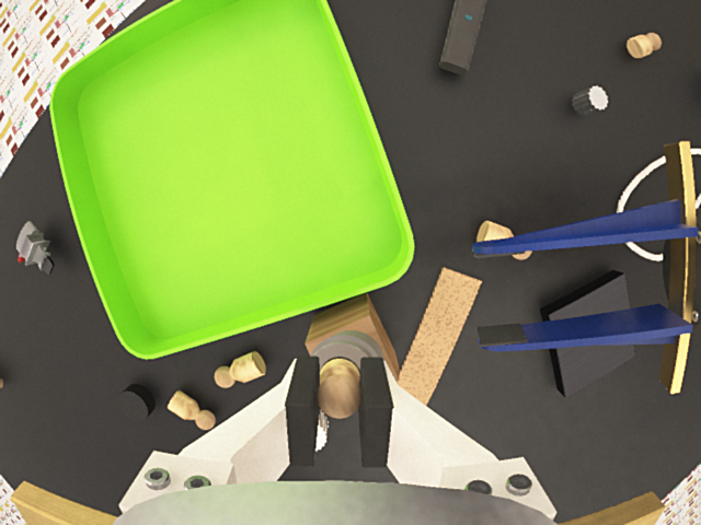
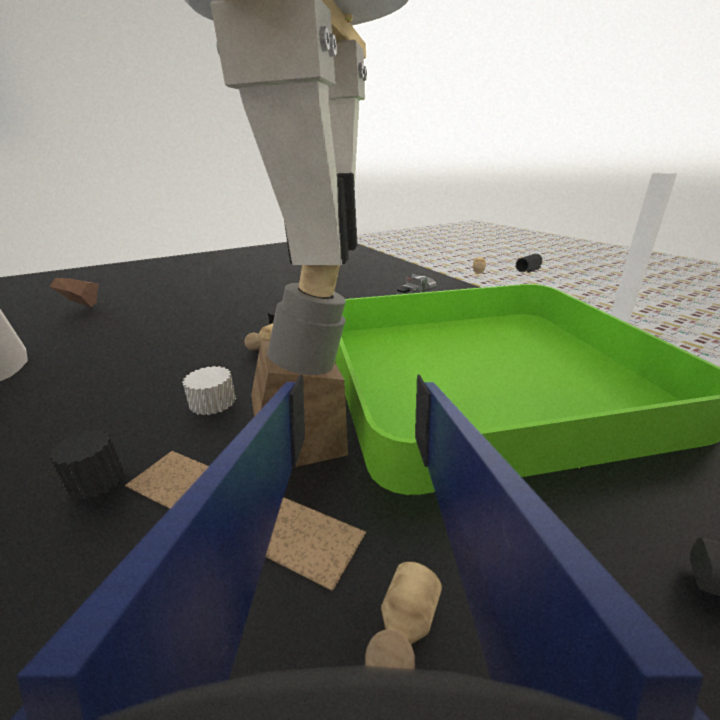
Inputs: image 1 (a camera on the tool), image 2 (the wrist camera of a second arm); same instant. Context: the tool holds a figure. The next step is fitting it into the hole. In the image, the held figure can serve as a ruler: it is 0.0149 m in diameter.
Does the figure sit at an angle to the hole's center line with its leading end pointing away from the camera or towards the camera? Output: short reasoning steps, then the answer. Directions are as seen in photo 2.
Leading end at (316, 289)
10 mm back along its center line: (320, 267)
If it were straight, that would be at (321, 266)
The difference has a component of 0.7 px towards the camera
At about 0.46 px/mm, that's 0.7 / 0.46 = 1.5 mm
Its back end leans asin(1.5 / 10) = 9° that way, so its leading end points away from the camera
Answer: away
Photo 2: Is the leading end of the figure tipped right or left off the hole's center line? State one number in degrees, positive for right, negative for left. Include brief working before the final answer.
Leading end at (316, 289)
10 mm back along its center line: (320, 267)
If it were straight, that would be at (321, 266)
The difference has a component of 0.7 px left
At about 2.47 px/mm, that's 0.7 / 2.47 = 0.3 mm
Its back end leans asin(0.3 / 10) = 2° that way, so its leading end points right
Answer: 2
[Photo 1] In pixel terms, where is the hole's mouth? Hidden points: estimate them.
(340, 376)
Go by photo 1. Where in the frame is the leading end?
(339, 378)
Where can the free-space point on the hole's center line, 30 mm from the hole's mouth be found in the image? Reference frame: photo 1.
(323, 398)
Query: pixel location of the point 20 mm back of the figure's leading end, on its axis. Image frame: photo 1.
(339, 391)
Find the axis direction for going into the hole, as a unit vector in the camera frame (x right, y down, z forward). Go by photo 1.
[0.13, 0.10, 0.99]
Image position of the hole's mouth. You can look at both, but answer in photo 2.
(316, 292)
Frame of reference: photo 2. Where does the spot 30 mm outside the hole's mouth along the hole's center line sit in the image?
(332, 220)
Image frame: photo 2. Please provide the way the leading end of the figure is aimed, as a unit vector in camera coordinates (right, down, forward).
[-0.24, 0.82, 0.52]
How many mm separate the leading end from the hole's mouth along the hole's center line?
1.2 mm
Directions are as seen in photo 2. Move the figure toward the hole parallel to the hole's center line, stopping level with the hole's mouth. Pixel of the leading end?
(315, 292)
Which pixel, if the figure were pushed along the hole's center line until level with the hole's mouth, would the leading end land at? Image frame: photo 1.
(340, 377)
